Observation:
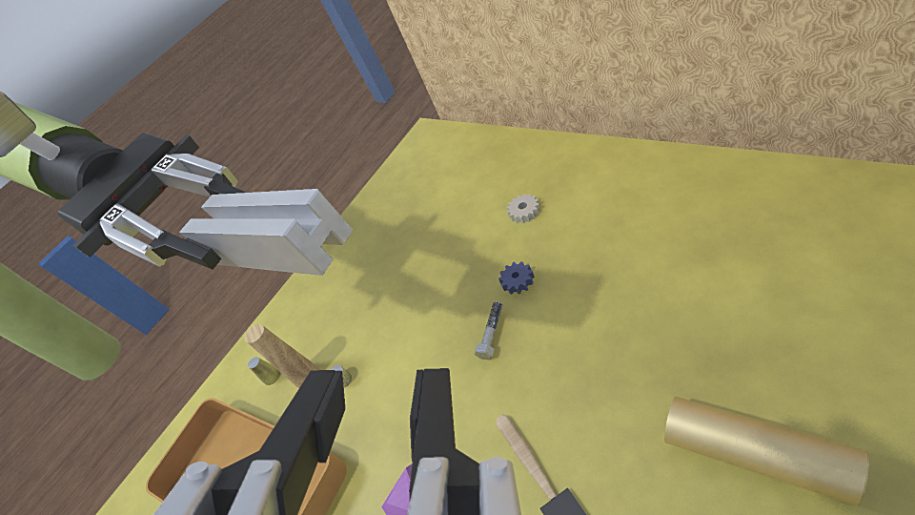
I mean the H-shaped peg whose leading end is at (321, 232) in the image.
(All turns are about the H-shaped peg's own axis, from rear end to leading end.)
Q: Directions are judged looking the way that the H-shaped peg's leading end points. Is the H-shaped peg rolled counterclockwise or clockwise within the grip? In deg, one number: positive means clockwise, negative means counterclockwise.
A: 0
